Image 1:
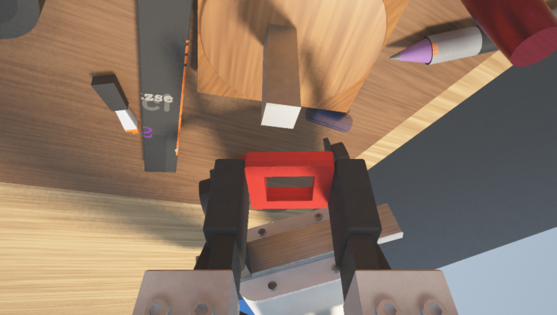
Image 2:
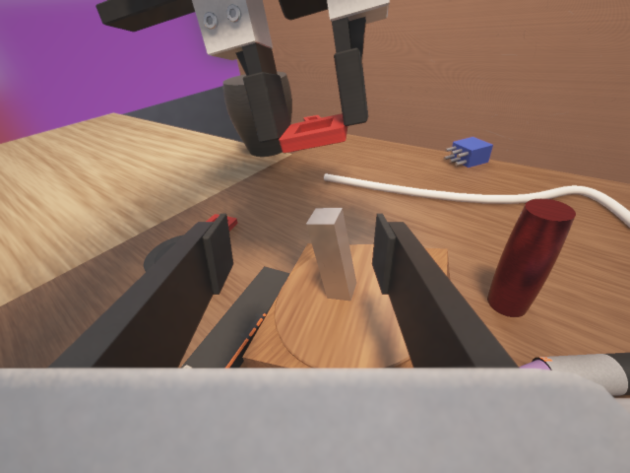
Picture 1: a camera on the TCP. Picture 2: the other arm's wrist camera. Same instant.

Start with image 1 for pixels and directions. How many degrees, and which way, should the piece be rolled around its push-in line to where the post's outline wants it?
13° clockwise.
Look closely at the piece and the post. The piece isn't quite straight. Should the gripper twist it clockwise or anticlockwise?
clockwise
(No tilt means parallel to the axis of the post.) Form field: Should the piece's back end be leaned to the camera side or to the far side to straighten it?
The back end should be leaned 2° to the far side.
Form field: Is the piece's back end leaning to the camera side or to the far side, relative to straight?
The back end leans 2° to the camera side.
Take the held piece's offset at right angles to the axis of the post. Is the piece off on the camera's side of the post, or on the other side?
the camera's side
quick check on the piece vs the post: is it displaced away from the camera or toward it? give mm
toward the camera, 8 mm
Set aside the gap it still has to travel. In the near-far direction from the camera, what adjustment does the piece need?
Move it farther from the camera.
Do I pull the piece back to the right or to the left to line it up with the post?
left
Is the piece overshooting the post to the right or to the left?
right
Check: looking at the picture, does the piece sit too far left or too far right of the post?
Too far right
